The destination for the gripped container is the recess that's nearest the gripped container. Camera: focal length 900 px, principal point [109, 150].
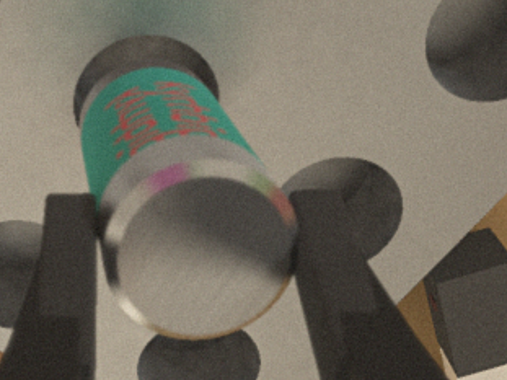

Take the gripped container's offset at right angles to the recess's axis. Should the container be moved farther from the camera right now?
No
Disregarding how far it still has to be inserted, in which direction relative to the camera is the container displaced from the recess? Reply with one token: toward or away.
away
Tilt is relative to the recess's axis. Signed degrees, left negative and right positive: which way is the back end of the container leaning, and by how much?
+4°
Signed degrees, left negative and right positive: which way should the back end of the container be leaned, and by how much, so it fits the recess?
-4°
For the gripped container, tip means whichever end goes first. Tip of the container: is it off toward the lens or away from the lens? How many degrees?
Away from the lens, 8°
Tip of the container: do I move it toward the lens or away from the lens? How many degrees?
Toward the lens, 8°
